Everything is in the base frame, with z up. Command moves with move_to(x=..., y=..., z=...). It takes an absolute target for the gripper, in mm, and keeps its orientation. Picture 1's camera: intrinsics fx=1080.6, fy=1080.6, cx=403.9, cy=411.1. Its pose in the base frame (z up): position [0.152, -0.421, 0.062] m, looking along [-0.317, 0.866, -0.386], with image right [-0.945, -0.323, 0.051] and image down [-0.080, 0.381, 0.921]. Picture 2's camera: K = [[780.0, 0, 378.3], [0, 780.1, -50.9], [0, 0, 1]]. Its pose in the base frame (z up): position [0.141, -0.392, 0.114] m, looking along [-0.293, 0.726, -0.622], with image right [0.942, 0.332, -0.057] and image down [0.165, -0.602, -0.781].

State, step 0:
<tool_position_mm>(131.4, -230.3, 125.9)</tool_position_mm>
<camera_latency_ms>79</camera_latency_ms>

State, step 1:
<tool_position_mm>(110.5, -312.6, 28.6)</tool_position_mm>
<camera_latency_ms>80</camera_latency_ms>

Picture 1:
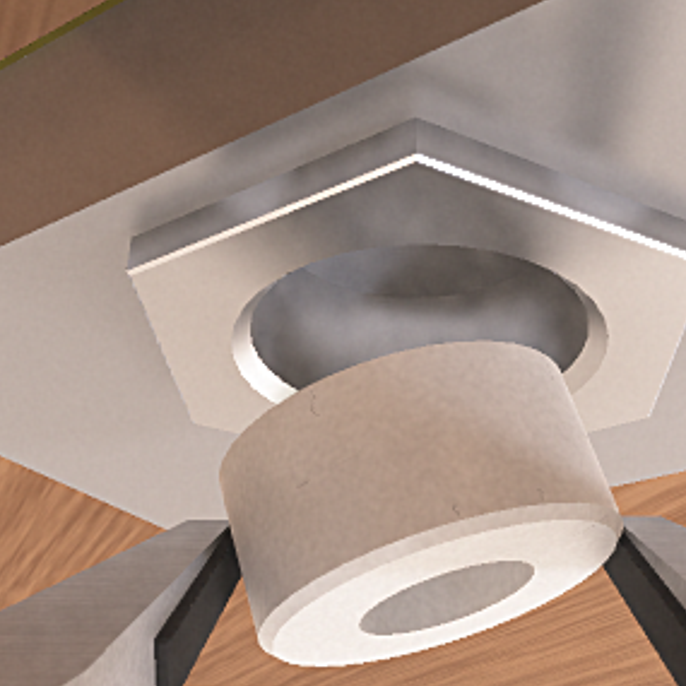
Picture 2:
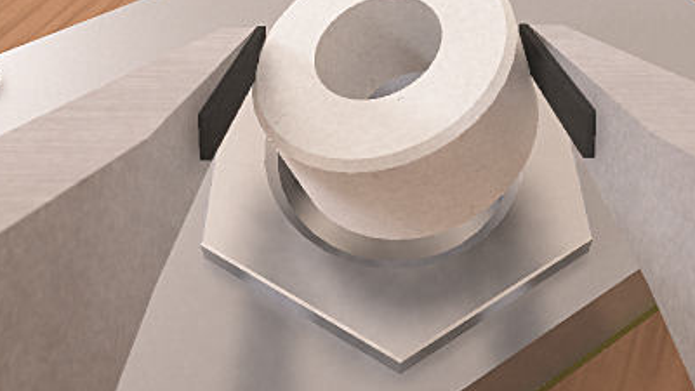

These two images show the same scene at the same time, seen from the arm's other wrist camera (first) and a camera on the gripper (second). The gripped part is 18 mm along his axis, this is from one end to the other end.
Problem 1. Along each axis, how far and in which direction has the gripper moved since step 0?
(-20.9, -82.3, -97.3)

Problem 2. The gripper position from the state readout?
(110.5, -312.6, 28.6)
